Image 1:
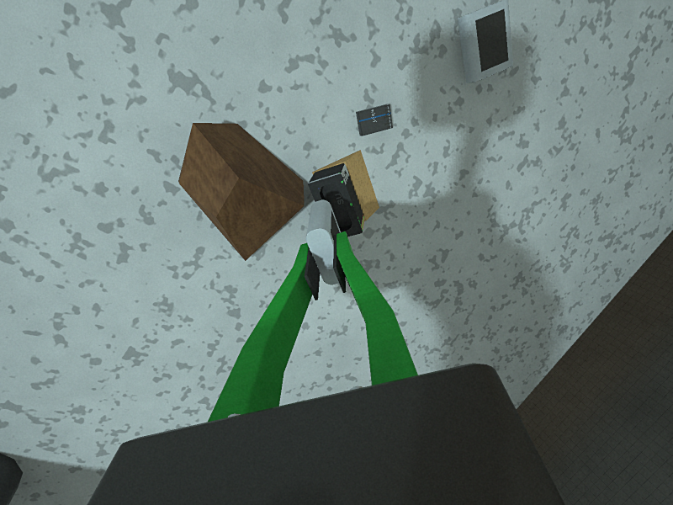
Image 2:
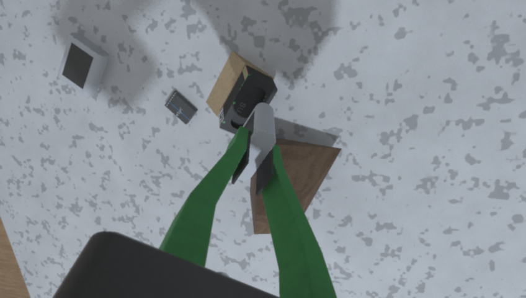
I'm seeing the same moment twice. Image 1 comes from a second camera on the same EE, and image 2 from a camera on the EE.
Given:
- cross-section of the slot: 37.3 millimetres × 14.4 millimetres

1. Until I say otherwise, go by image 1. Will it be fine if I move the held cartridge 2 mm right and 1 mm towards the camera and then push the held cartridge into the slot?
Not yet. Swing the held cartridge's tail end 7° left and 6° away from the camera, pivoting on its leading end. Then make that move, and guide it straight in.
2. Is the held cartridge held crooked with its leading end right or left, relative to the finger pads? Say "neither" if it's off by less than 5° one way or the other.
neither
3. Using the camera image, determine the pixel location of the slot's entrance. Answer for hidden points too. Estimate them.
(336, 208)
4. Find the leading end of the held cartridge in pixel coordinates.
(327, 225)
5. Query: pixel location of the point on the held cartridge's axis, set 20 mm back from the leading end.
(327, 239)
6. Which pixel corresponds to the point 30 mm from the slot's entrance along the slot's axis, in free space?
(329, 229)
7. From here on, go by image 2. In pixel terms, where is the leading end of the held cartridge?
(254, 125)
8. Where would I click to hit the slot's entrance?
(247, 109)
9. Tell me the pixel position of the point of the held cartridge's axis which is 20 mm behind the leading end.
(253, 139)
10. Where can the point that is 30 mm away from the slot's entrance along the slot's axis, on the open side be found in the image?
(252, 129)
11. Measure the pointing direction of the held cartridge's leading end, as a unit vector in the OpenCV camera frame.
[0.00, -0.49, 0.87]
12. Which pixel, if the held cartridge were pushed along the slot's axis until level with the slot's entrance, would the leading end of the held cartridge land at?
(250, 110)
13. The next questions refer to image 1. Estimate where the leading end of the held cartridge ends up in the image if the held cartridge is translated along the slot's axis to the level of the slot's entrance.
(333, 209)
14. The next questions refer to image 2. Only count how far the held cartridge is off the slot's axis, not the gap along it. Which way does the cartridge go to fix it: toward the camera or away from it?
Toward the camera, 1 mm.
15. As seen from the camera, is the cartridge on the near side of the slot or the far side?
far
